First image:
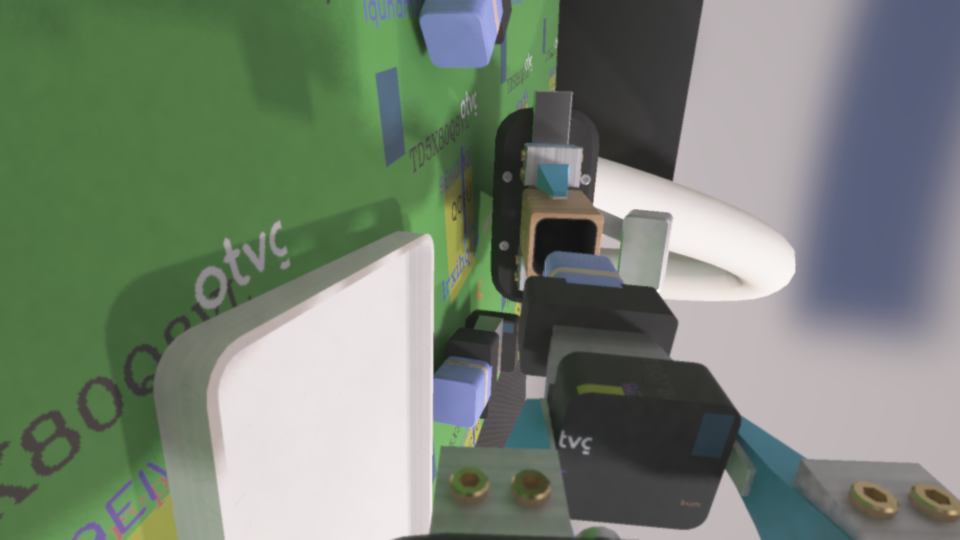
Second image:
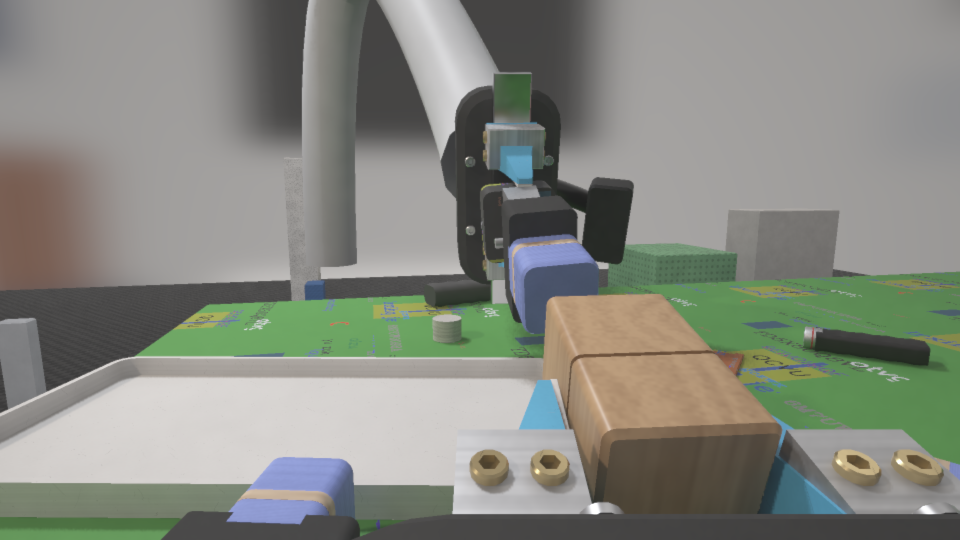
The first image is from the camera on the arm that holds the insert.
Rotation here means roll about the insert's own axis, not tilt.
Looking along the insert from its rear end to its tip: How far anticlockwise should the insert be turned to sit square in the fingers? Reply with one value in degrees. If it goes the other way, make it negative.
4
